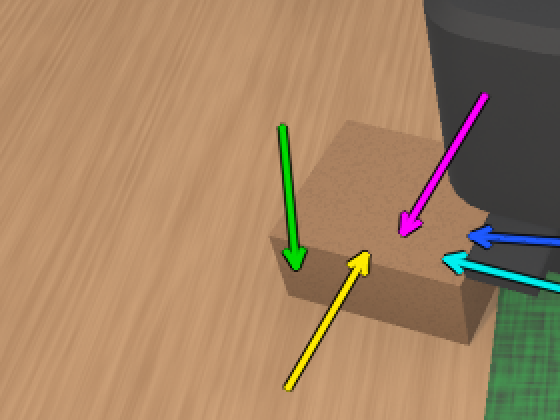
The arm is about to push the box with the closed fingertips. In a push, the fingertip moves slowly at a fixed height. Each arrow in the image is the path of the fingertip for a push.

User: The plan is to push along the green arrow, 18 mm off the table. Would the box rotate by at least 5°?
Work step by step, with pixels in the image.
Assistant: The push goes from (282, 127) to (296, 266).
In the image, it goes mostly down.
The center of mass is at (405, 227). Projected to the push's height, it's at (404, 221).
The push's line passes left of the center of mass.
Pushing down, left of the center of mass, turns it counterclockwise.
Answer: Yes
